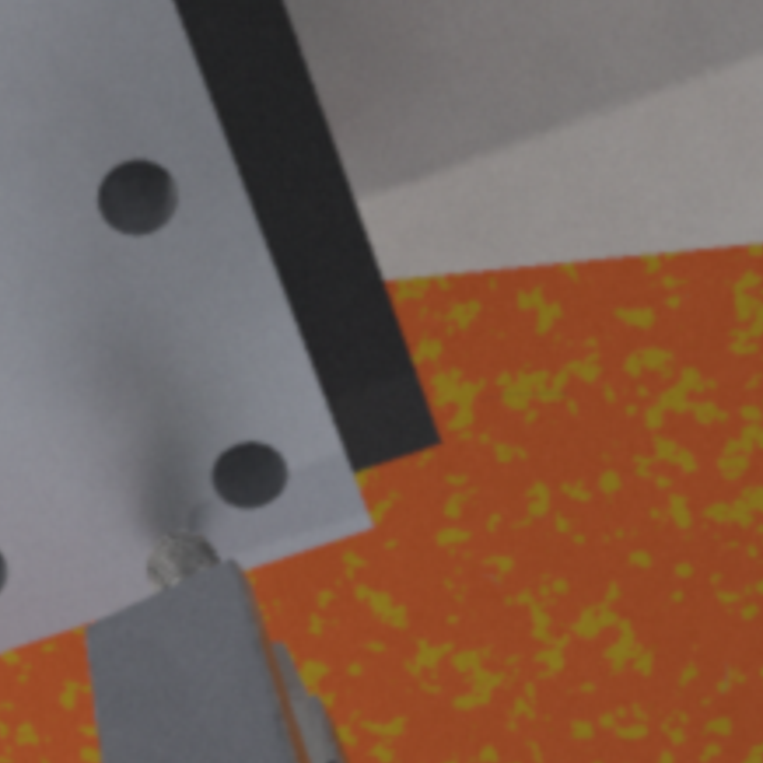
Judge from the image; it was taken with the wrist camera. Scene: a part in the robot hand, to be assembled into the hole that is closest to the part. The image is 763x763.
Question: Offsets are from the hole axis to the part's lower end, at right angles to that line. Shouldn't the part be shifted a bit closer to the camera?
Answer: Yes
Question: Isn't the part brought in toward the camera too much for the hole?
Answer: No
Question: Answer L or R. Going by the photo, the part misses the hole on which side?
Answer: L
